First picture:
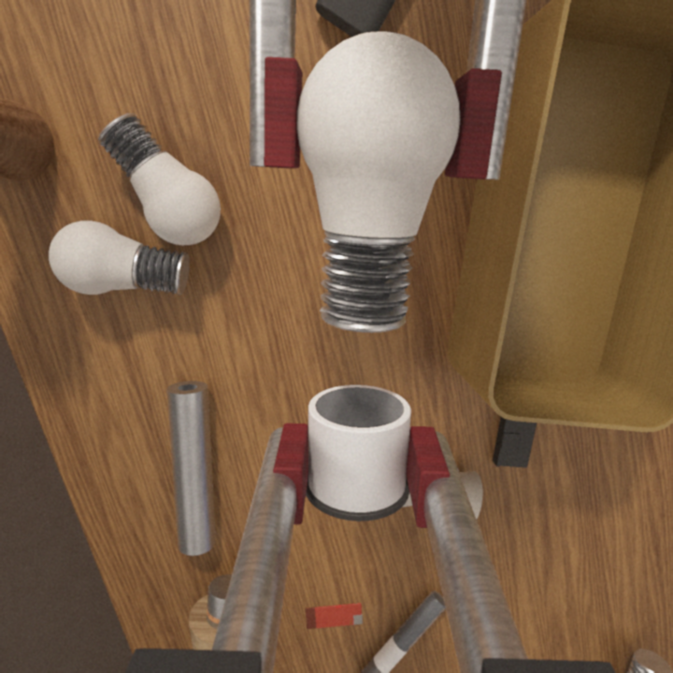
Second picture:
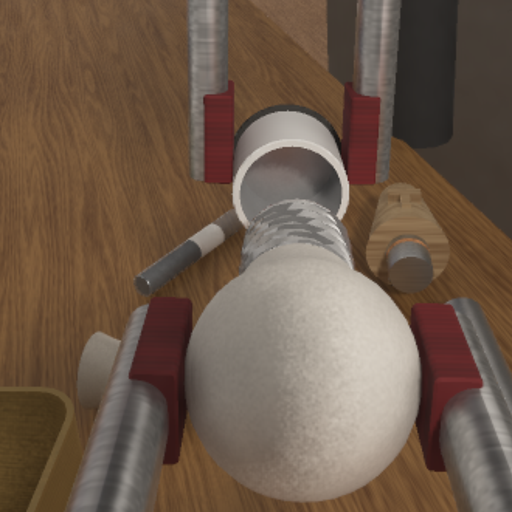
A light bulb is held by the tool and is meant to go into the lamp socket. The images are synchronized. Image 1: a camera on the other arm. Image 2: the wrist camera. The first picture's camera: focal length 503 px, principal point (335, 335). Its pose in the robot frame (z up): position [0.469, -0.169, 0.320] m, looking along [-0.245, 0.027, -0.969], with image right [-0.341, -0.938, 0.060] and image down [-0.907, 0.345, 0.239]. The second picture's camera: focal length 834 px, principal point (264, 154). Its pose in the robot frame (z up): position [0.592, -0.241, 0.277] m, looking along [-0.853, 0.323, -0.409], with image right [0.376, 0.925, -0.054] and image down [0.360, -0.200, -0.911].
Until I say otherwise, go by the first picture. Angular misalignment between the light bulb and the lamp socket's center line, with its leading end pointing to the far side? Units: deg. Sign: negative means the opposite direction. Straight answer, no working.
-0.2
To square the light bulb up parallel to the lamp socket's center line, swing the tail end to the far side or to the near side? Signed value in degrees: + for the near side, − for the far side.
+0.2
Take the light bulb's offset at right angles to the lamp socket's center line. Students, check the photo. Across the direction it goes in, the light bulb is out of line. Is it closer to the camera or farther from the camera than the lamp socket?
Farther
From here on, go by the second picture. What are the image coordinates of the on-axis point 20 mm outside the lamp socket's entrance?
(295, 225)
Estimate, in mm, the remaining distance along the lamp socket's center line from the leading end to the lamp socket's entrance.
27.1 mm
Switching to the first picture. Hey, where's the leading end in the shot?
(362, 319)
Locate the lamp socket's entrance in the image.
(359, 405)
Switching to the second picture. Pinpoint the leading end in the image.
(295, 246)
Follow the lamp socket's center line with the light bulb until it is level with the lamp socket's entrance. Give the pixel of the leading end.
(290, 203)
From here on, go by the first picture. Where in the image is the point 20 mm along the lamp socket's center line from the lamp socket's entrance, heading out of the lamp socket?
(361, 344)
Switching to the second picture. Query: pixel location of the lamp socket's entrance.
(291, 195)
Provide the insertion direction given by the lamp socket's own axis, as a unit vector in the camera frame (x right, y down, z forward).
[-0.02, -0.33, 0.95]
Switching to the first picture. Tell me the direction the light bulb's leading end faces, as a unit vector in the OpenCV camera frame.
[-0.05, 0.94, 0.32]
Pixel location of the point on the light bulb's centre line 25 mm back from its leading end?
(369, 234)
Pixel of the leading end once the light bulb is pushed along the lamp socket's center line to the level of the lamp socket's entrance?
(359, 402)
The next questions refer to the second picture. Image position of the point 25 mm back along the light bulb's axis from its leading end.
(298, 297)
